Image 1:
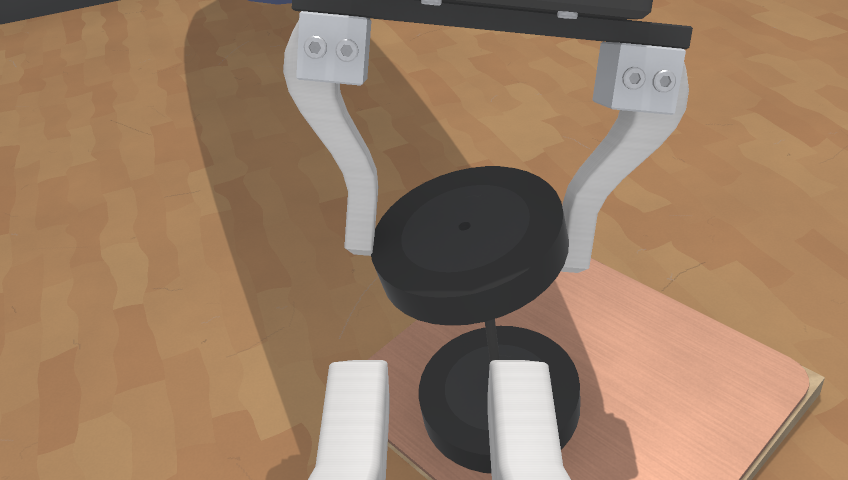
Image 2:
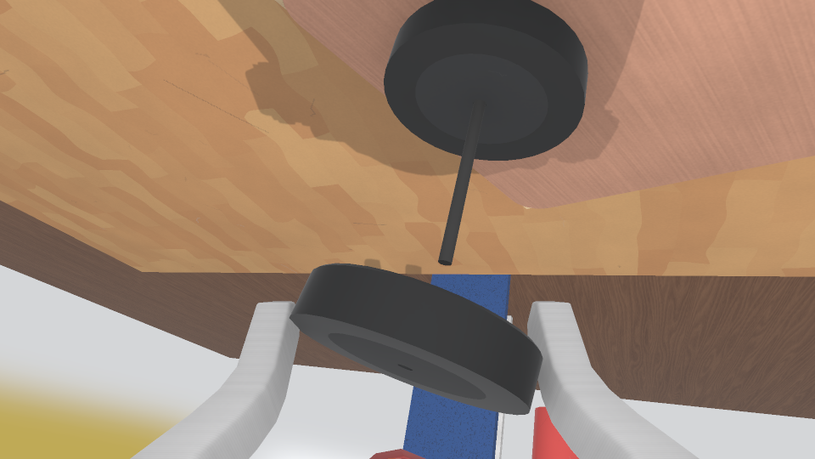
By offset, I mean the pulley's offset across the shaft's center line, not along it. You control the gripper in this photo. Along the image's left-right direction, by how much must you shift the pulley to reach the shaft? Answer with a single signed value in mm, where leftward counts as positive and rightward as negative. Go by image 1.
-2.3 mm
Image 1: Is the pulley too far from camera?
No
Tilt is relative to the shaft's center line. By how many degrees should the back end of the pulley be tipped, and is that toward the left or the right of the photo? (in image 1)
7°, toward the right.
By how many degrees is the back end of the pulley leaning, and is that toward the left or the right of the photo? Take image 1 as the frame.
7°, toward the left.
